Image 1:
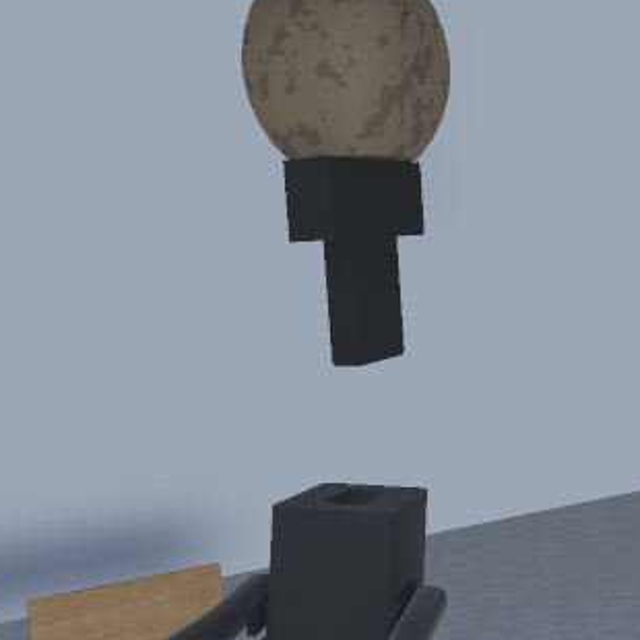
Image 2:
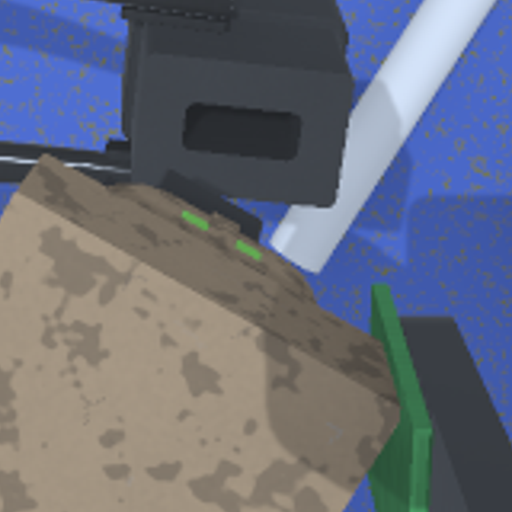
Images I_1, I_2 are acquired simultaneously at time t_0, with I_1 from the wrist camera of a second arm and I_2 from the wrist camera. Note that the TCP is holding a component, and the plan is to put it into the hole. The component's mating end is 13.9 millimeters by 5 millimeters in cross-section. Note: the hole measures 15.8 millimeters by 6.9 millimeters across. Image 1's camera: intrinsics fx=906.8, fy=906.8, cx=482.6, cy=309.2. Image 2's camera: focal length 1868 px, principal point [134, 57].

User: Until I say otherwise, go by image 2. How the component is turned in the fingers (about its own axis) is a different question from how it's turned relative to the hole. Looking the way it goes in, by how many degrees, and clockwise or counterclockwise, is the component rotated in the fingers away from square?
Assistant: It's rotated 28° clockwise away from square.
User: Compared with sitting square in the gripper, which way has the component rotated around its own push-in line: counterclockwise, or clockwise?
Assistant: It has rotated clockwise, by 28 degrees.
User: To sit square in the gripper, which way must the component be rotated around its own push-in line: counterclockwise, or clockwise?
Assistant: It must be rotated counterclockwise, by 28 degrees.
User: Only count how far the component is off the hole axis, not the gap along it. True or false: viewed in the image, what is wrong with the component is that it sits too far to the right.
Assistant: False
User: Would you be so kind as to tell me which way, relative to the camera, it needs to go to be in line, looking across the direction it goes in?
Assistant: Toward the camera
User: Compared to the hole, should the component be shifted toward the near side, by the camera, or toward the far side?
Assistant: Toward the near side, 1 mm.
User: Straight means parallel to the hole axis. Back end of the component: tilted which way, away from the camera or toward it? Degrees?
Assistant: Toward the camera, 6°
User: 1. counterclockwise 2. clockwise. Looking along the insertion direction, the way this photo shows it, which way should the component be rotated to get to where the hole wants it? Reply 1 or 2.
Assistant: 1
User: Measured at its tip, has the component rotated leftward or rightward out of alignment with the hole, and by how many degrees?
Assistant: Rightward, 7°
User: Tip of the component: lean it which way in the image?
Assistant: Left
